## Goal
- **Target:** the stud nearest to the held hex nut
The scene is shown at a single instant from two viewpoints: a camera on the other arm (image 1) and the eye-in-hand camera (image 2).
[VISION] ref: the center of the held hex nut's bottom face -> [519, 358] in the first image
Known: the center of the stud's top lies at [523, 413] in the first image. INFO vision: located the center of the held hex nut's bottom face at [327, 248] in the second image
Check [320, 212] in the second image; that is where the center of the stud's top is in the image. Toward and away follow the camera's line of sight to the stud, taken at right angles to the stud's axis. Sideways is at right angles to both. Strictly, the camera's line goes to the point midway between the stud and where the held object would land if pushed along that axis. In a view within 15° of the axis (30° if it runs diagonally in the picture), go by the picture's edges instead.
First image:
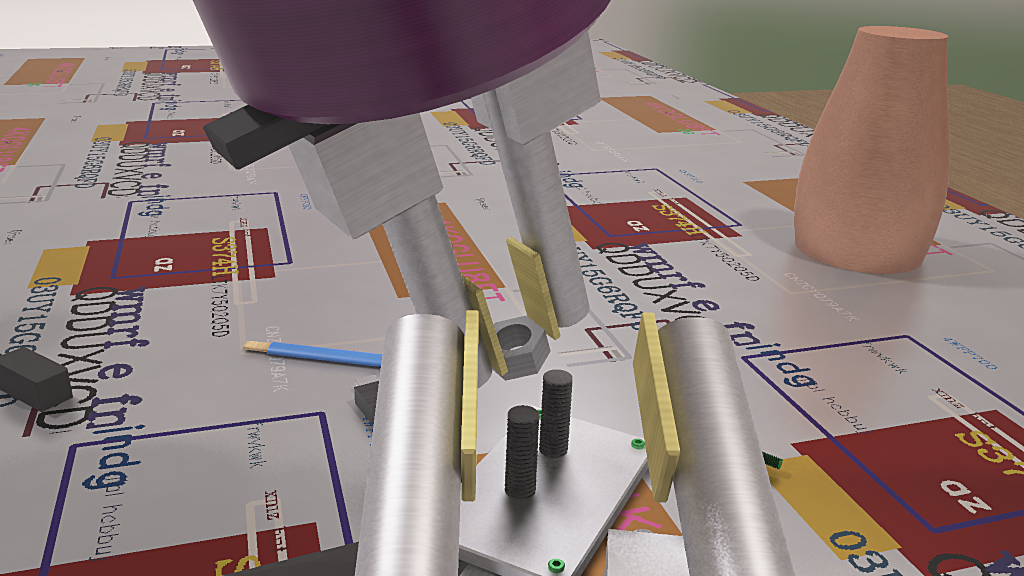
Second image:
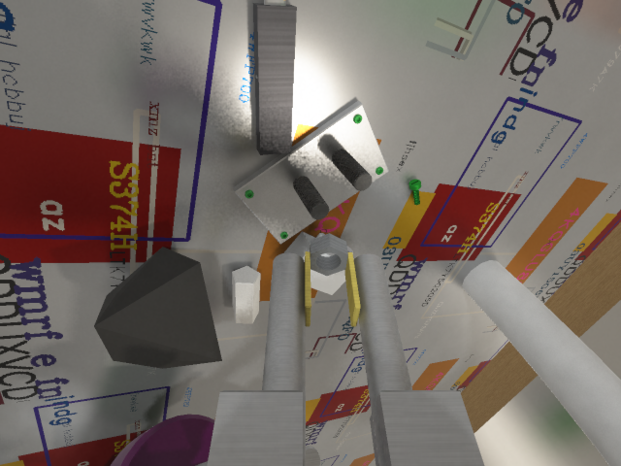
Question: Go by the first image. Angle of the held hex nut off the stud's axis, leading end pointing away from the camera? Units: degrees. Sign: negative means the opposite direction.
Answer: 14
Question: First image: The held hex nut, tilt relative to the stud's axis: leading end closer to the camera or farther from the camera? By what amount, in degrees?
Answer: Farther, 14°
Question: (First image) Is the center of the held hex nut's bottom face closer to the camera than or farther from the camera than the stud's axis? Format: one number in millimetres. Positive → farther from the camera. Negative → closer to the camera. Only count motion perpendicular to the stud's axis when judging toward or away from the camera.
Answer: -6.2
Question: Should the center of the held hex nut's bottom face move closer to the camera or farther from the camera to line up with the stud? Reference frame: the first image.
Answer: Farther
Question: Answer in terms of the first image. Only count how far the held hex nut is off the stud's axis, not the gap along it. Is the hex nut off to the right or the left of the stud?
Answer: It's off to the left.
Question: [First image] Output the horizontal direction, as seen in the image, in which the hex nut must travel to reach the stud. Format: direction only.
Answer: right
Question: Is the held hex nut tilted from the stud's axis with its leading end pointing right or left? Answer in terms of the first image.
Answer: Right
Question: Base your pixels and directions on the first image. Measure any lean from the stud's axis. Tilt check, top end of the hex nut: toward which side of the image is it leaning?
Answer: Left
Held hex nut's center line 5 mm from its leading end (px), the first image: [515, 346]
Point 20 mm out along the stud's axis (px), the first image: [526, 354]
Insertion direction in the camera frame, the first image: [-0.03, 0.91, 0.41]
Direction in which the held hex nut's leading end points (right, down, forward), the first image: [0.22, 0.77, 0.60]
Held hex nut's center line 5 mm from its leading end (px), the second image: [328, 256]
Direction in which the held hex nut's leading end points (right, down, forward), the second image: [-0.01, -0.68, 0.73]
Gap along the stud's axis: 22.0 mm
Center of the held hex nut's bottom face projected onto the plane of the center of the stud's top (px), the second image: [310, 220]
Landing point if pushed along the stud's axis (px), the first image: [516, 424]
